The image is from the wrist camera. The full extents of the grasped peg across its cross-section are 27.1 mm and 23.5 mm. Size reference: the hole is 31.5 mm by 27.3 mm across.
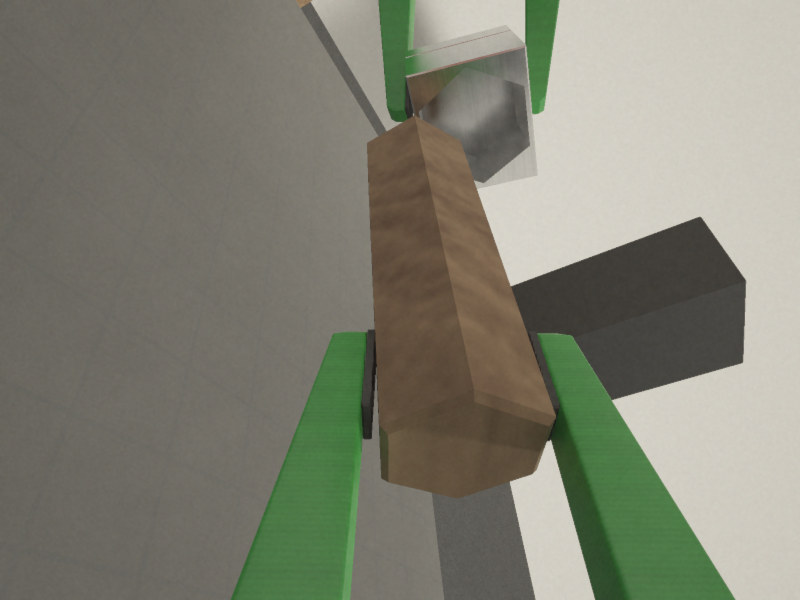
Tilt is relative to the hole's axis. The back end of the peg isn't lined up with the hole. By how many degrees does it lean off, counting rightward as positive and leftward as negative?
+3°
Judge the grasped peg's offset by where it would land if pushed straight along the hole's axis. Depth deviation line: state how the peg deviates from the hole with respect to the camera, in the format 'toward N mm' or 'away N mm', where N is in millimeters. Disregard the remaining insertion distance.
away 3 mm
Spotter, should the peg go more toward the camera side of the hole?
Yes
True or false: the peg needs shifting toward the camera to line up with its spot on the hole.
True
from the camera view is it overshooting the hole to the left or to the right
to the left
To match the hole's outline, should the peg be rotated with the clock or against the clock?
against
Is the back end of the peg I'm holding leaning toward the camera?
No.
